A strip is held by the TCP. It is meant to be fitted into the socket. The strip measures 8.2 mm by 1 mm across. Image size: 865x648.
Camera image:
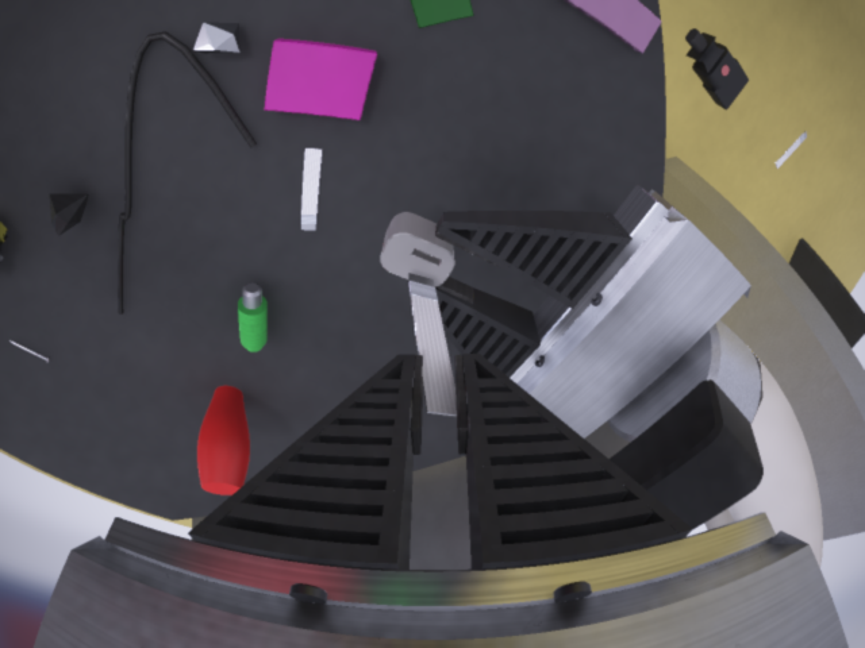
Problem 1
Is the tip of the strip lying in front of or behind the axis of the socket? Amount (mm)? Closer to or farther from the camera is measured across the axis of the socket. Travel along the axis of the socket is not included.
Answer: Behind, 4.5 mm
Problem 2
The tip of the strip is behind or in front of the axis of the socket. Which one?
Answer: Behind
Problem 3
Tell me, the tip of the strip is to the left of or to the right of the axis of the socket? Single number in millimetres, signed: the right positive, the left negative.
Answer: -1.7
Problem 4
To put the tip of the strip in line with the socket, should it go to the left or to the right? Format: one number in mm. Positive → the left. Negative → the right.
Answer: -1.7
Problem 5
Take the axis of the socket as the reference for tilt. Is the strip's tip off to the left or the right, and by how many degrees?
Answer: The left, 8°
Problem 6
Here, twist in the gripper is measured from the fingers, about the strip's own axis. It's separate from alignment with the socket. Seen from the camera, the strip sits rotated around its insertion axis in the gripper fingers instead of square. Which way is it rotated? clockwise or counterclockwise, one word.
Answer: clockwise
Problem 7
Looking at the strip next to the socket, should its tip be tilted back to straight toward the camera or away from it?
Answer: Its tip should be tilted back away from the camera.
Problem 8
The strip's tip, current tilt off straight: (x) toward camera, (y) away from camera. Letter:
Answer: x
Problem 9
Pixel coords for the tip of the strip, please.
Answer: (420, 277)
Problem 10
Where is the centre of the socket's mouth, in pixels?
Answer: (427, 257)
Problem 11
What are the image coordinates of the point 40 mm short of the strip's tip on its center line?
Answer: (438, 382)
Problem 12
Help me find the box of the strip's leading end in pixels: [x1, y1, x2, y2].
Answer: [407, 272, 433, 281]
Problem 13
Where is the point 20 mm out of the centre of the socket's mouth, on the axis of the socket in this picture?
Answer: (425, 295)
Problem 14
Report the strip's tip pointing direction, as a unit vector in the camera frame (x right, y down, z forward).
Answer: [-0.13, -0.72, 0.68]
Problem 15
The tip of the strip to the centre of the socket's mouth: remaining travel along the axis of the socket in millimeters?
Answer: 4.5 mm
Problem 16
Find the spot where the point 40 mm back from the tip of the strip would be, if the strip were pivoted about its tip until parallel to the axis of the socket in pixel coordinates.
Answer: (415, 375)
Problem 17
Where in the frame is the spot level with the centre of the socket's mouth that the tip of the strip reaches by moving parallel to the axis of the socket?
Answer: (421, 269)
